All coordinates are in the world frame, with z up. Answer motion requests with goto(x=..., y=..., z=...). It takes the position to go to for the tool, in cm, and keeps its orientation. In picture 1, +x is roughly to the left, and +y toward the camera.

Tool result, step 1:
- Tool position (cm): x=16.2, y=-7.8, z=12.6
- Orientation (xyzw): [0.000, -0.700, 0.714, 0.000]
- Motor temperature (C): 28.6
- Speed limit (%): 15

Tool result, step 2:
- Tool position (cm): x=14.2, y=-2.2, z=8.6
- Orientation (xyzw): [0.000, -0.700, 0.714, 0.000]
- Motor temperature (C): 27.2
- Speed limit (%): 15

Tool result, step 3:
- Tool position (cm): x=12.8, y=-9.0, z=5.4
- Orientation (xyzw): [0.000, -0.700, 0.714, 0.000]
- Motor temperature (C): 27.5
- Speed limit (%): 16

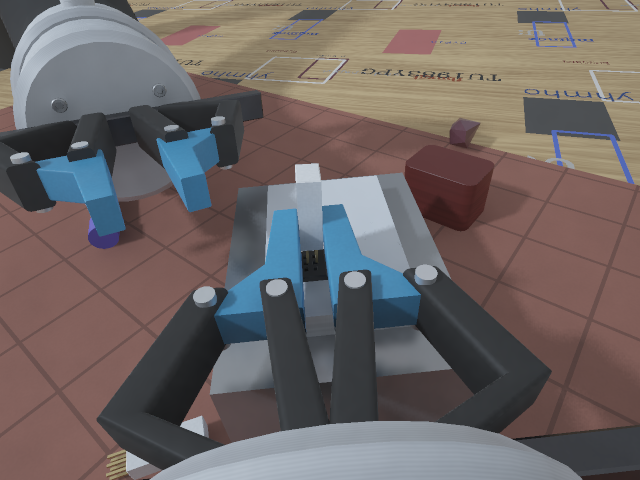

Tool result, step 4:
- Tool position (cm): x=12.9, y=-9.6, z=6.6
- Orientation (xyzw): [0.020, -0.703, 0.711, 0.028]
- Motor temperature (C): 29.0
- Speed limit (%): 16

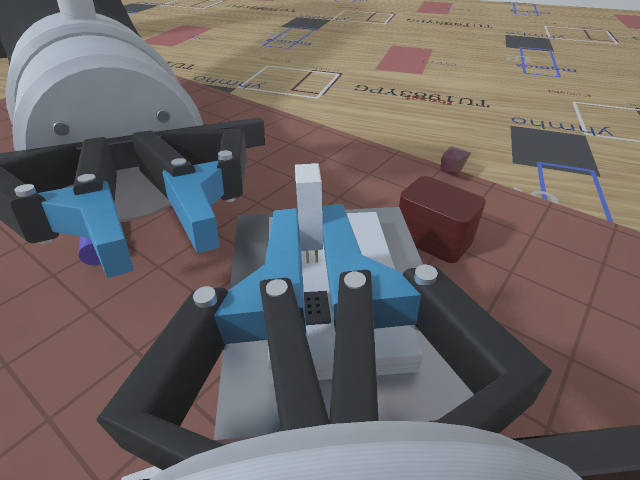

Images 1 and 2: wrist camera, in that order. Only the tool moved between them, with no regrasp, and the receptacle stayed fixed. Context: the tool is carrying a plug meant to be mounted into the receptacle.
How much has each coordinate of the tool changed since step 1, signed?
x=-3.3, y=-1.8, z=-6.0
